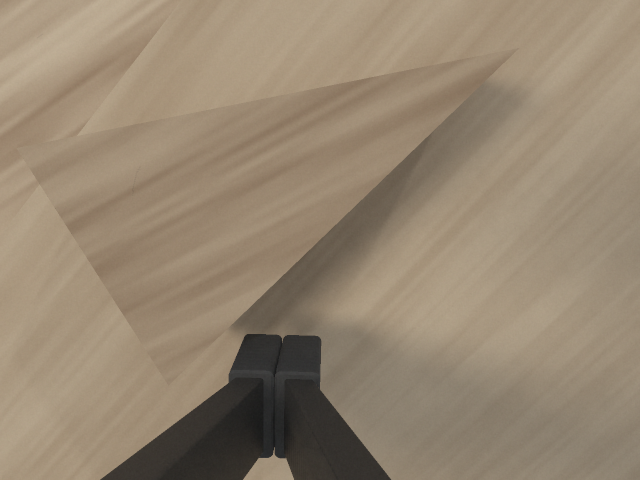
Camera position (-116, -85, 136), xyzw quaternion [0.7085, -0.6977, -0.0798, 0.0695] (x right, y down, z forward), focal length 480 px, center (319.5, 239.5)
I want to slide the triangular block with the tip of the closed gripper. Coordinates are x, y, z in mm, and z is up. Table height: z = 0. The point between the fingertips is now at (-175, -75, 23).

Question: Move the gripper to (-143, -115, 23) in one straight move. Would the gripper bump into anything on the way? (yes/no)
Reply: no

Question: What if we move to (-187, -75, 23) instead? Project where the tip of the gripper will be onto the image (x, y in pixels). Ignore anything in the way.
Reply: (282, 415)

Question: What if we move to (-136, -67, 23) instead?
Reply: (251, 223)

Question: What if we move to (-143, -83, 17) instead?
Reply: (317, 245)

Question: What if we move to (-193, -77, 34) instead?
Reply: (287, 462)
